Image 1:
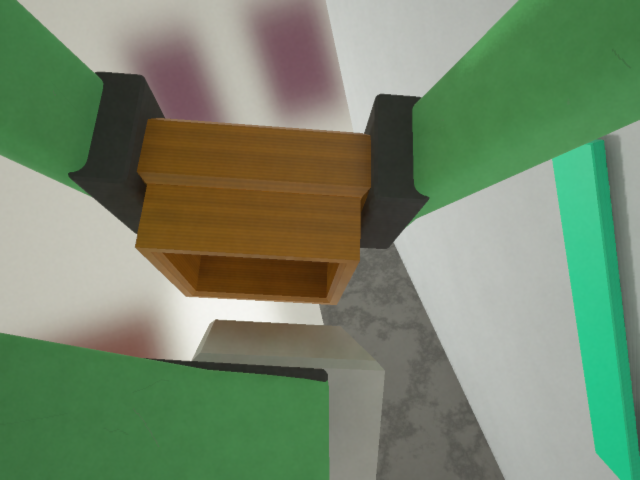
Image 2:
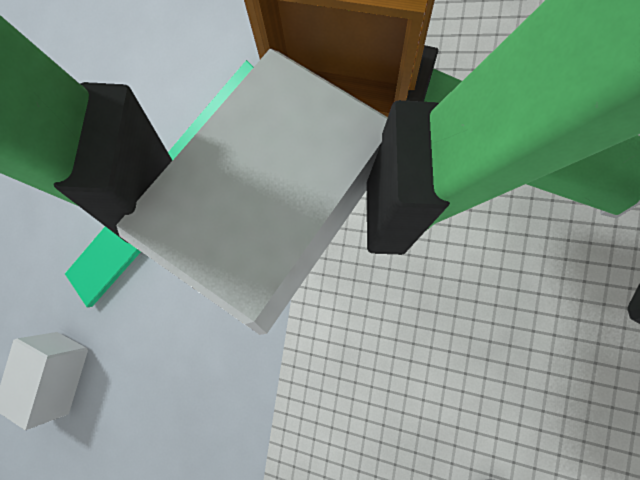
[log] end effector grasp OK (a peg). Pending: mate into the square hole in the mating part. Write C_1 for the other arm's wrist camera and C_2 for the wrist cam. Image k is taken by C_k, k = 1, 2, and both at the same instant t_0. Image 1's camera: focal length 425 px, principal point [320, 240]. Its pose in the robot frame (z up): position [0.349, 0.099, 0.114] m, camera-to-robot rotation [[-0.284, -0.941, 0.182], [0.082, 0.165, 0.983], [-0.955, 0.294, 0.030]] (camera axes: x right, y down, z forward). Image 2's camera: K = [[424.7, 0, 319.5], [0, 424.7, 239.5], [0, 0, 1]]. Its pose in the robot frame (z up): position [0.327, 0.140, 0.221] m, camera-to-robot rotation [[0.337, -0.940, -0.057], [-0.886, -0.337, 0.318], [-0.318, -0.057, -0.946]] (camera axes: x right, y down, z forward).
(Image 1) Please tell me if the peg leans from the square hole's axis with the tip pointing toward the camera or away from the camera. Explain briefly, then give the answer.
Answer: If it were straight, the peg would be seen about 83° from end-on
It's seen about 102° from end-on
Its tail end leans 102 - 83 = 19° away from the camera, so its tip points toward the camera
Answer: Toward

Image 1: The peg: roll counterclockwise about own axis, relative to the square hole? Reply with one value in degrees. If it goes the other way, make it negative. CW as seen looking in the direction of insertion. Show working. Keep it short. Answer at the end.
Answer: Across its tip, its midline runs from [209, 332] to [355, 340]
Matched to the square hole, that would run from [210, 331] to [356, 342]
So it's rolled about 7° clockwise
Answer: -7

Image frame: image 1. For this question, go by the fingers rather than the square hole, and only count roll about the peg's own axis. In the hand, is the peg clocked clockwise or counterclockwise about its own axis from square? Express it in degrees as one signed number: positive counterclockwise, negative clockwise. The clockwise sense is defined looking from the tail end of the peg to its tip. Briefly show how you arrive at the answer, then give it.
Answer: Across its tip, its midline runs from [209, 332] to [355, 340]
Square in the fingers, that would run from [209, 333] to [355, 340]
So it's rolled about 0°
Answer: 0

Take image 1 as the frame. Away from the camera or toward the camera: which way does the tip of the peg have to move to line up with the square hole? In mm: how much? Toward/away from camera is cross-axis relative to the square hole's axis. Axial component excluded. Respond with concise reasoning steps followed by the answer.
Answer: Image 1: tip at [284, 336], square hole at [256, 282]
Image 2: tip at [329, 121], square hole at [332, 66]
Let g be the gap along the axis, d the offset away from image 1's camera, and s the offset to the right in image 1
s ≈ 6.1 mm
In image 1 it looks 9.7 mm out along the axis: 0.97 g + 0.24 d - 0.01 s = 9.7
In image 2 it looks 2.9 mm across the axis (right is positive): -0.99 d + 0.17 s = 2.9
Solving: g = 10.5 mm, d = -1.9 mm
Answer: Away, 1.9 mm

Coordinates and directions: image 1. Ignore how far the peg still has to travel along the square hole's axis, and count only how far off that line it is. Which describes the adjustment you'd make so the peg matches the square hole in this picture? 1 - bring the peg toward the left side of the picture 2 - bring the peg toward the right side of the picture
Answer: 1

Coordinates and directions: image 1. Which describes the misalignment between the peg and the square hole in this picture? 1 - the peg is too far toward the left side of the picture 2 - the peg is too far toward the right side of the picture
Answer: 2
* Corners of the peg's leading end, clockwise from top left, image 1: [215, 319], [340, 326], [376, 360], [200, 352]
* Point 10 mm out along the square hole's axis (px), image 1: [251, 333]
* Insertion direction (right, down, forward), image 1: [0.04, -0.94, 0.35]
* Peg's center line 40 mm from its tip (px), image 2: [223, 259]
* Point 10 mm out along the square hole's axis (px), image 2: [321, 102]
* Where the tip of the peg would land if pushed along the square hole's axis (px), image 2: [339, 85]
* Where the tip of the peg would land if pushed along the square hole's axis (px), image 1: [287, 282]

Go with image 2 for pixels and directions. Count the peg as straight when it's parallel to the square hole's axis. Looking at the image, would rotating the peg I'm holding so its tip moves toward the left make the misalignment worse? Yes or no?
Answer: No

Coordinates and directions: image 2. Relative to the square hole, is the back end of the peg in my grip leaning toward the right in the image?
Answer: No

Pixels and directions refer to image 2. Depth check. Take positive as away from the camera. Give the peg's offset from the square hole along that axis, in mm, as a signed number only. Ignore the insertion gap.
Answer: +5.7

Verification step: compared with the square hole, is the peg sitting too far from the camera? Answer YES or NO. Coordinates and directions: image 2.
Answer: YES
